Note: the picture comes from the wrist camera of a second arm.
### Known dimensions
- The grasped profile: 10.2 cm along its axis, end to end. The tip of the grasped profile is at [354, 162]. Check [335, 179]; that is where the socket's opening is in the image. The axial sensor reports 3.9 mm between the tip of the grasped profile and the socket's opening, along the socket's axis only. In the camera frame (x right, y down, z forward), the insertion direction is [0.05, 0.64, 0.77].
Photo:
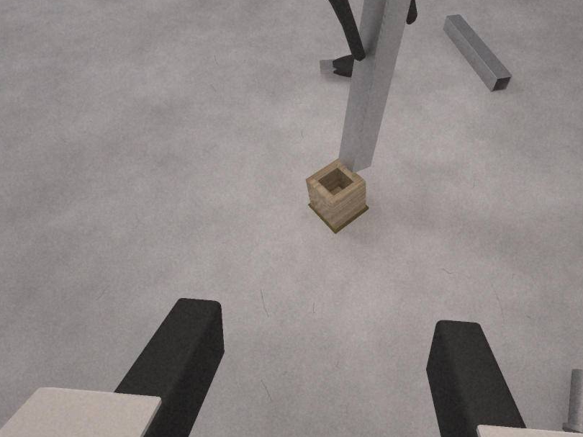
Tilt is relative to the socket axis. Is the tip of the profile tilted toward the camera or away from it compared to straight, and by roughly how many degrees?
Toward the camera, 9°
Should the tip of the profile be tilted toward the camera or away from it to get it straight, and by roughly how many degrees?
Away from the camera, 9°
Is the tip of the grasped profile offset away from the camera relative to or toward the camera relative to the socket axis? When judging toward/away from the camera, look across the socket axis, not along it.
away
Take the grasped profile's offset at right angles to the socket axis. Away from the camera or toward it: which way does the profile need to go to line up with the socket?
toward
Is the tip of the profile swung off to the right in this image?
No.
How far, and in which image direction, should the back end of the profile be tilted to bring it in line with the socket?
11° to the left
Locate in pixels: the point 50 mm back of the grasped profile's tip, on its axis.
[369, 87]
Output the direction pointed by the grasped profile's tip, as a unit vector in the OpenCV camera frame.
[-0.13, 0.75, 0.65]
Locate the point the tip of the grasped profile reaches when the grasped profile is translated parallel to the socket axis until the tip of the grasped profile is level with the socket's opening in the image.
[354, 167]
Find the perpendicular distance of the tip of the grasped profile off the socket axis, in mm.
15 mm
